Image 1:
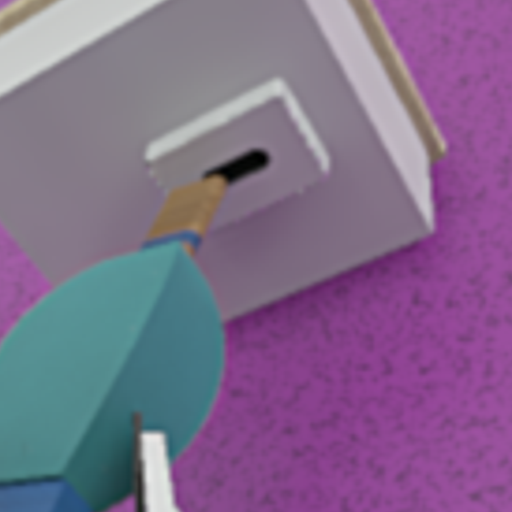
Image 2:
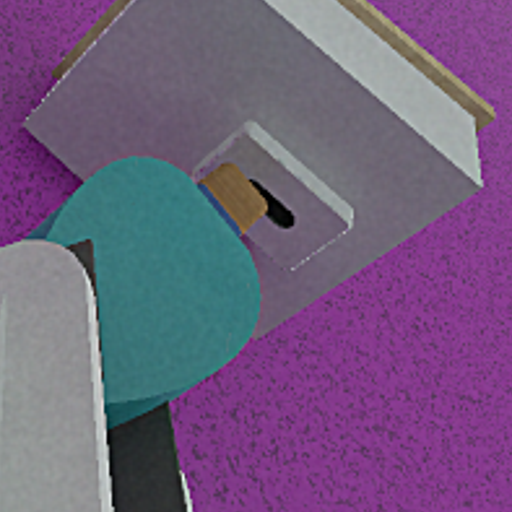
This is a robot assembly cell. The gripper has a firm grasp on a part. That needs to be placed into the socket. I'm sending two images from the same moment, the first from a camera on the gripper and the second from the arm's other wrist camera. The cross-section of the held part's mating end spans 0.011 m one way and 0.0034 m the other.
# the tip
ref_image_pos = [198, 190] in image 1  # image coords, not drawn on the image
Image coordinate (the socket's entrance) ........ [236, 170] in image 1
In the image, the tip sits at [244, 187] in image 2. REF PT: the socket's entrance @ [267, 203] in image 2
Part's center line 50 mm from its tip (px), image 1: [81, 417]
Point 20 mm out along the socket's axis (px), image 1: [228, 243]
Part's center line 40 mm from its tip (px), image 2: [139, 277]
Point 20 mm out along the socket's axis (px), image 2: [247, 273]
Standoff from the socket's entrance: 3 mm
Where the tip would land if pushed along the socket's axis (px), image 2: [247, 177]
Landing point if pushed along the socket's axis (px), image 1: [200, 178]
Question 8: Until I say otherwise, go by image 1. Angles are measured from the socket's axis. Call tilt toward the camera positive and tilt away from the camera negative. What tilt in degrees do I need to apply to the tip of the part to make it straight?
-9°
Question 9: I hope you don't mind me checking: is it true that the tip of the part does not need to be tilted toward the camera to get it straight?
Yes
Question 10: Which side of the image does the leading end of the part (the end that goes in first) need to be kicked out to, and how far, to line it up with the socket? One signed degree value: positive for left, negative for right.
14°
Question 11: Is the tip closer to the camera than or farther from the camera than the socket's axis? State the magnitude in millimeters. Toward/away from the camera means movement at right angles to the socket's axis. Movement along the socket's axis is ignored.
Farther, 2 mm
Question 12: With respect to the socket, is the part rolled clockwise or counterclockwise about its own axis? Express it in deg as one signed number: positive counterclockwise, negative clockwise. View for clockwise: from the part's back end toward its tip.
-1
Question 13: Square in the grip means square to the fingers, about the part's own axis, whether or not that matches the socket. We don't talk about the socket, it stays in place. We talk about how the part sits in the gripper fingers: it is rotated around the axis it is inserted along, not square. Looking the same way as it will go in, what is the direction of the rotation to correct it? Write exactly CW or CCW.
CW
